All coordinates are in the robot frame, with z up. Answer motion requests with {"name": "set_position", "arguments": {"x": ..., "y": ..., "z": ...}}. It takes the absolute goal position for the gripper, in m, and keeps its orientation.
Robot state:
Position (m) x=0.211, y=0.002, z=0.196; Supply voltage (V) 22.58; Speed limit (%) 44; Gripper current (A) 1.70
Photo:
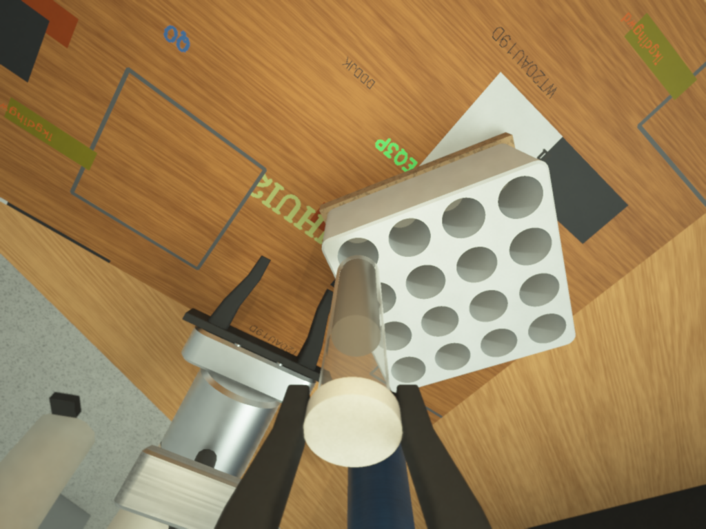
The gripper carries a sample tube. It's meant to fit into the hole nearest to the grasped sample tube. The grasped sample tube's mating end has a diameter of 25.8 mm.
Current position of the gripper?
x=0.211, y=0.002, z=0.196
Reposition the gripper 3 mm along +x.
{"name": "set_position", "arguments": {"x": 0.214, "y": 0.002, "z": 0.196}}
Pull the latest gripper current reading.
1.70 A
